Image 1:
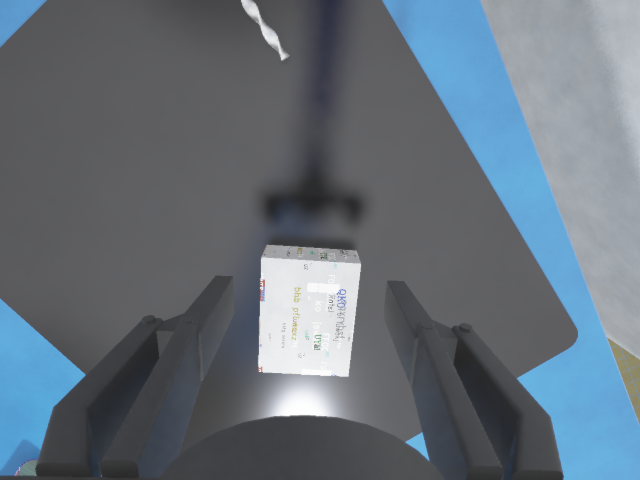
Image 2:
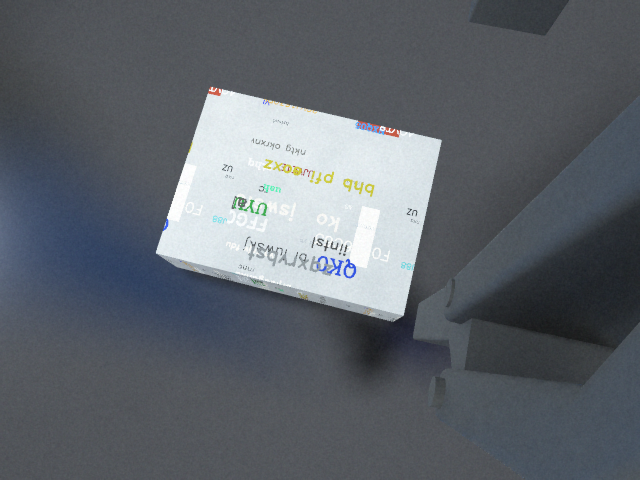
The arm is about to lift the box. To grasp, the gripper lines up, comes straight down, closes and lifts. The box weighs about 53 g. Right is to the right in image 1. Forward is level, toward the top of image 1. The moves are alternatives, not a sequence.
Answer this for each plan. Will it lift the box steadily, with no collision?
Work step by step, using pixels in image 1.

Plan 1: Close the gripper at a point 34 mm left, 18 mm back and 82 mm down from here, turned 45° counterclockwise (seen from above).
Open fingertips: (231, 304) and (304, 236)
Their height above the table: 17 mm
Way in: clear.
The fingers overlap it by 14 mm from their tips.
They meet a corner or a slope.
That's too steep for friction to hold.
Answer: No.

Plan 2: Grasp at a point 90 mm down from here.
Open fingertips: (259, 244) and (362, 247)
Their height above the table: 8 mm
Way in: clear.
The fingers overlap it by 22 mm from their tips.
Width at the pads: 71 mm
Once gripped, the pads press on it head-on.
Weight: about 53 g
Center of mass: (307, 310), 47 mm horizontally from the middle of where it's gripped
The pads can hold that.
Answer: Yes.
